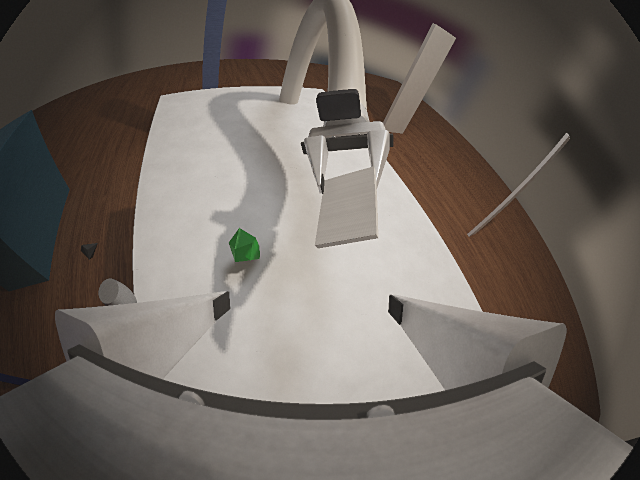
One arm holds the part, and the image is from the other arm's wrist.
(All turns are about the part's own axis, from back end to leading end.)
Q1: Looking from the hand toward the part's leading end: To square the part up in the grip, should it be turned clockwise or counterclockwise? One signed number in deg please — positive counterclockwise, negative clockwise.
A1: 17
